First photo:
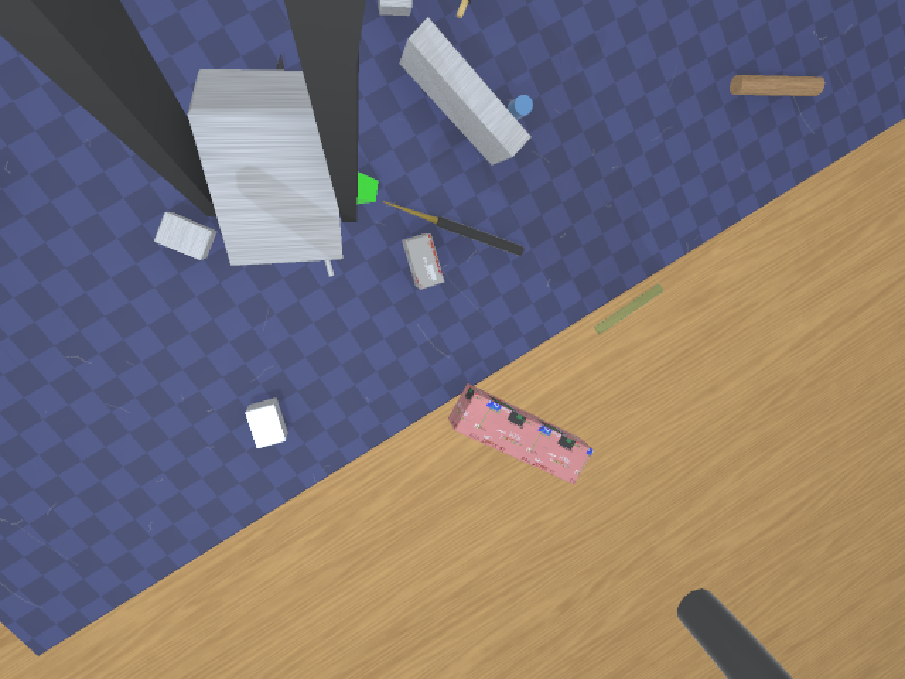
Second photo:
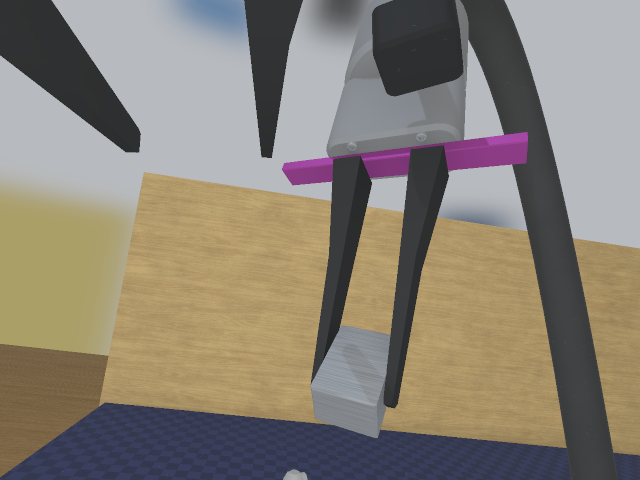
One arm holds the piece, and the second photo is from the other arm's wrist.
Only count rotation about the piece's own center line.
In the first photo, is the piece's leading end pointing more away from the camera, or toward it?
Away

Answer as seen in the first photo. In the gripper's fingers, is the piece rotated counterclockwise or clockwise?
Counterclockwise

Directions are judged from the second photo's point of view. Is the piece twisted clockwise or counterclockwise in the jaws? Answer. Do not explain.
Clockwise

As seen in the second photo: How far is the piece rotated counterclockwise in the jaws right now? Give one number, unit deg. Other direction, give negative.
-8
